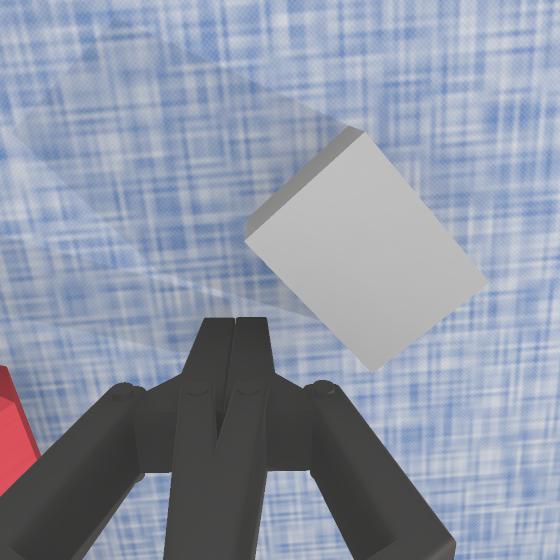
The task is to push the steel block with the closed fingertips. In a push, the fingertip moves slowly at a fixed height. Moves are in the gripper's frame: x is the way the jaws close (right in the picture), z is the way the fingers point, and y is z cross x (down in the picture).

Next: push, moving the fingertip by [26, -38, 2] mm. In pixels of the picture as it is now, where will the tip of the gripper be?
[334, 204]

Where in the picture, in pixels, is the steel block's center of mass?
[360, 247]

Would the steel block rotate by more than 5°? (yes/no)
yes

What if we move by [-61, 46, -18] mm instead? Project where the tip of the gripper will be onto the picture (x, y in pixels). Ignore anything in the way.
[15, 524]

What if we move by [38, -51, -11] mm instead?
[400, 161]
